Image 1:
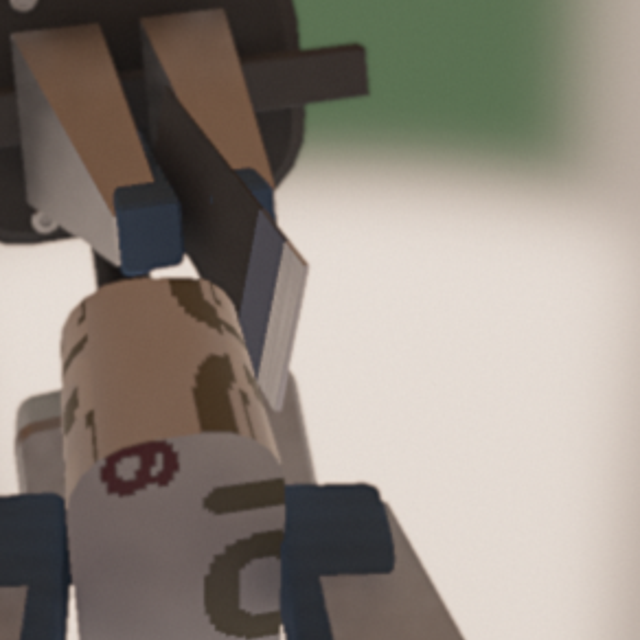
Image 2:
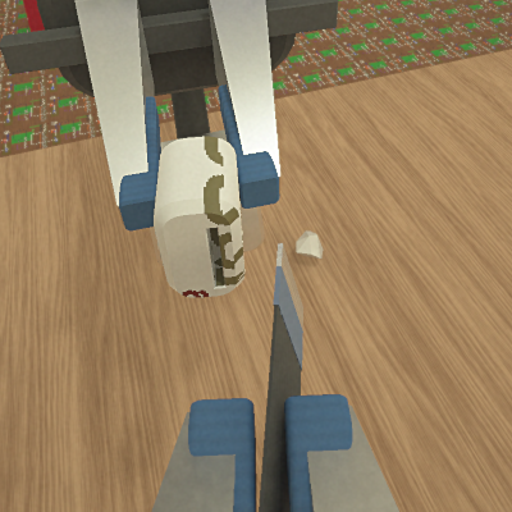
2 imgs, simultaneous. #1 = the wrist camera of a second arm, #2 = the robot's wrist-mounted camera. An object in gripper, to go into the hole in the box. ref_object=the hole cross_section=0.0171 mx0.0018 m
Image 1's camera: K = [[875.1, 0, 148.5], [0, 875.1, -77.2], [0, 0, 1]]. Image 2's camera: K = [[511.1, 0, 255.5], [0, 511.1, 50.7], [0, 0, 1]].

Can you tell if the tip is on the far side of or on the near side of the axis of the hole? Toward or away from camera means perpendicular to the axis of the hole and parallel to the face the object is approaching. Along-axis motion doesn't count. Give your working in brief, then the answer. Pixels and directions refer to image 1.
Tip at [292, 339], hole at [177, 383]
Gap along the axis ≈ 7.3 mm
Pushed straight in, it lands at [315, 402]
Its miss has a component of 58.9 px to the far side
Scale that way ≈ 8.61 px/mm
Offset = 58.9 / 8.61 = 6.8 mm
Final answer: Far side

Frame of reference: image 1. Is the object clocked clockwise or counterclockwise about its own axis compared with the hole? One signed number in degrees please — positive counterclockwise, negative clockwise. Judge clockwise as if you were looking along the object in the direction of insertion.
12

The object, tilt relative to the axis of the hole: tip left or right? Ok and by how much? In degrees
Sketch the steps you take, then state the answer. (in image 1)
Tip at [292, 339]
30 mm back along its center line: [186, 181]
If it were straight, that would be at [226, 160]
The difference has a component of 43.7 px left
At about 7.78 px/mm, that's 43.7 / 7.78 = 5.6 mm
Its tail end leans asin(5.6 / 30) = 11° that way, so its tip points right
Final answer: 11° right

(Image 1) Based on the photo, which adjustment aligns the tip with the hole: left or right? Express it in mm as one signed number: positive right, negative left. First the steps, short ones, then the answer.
Tip at [292, 339], hole at [177, 383]
Gap along the axis ≈ 7.3 mm
Pushed straight in, it lands at [315, 402]
Its miss has a component of 127.0 px right
Scale that way ≈ 11.48 px/mm
Offset = 127.0 / 11.48 = 11.1 mm
Final answer: -11.1

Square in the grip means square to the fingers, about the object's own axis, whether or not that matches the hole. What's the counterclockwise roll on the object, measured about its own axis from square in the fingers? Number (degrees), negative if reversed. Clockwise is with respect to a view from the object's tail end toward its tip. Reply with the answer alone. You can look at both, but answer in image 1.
12

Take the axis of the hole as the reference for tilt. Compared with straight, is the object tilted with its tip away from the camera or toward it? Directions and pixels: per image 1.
It's tilted with its tip toward the camera.

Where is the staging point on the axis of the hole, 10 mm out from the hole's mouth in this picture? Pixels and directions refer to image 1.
[161, 298]

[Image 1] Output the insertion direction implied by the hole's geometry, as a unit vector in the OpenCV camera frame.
[0.13, 0.32, -0.94]

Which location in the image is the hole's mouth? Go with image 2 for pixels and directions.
[216, 259]

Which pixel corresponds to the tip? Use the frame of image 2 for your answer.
[291, 277]

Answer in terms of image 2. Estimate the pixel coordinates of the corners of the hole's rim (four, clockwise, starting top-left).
[206, 229], [217, 228], [225, 287], [215, 288]

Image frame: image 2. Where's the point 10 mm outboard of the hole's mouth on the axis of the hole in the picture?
[216, 316]

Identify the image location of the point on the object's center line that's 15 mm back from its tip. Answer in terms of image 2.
[286, 375]

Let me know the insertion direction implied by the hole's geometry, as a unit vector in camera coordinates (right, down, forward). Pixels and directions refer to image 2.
[-0.08, -0.56, 0.83]

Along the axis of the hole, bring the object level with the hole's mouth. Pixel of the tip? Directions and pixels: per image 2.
[285, 238]
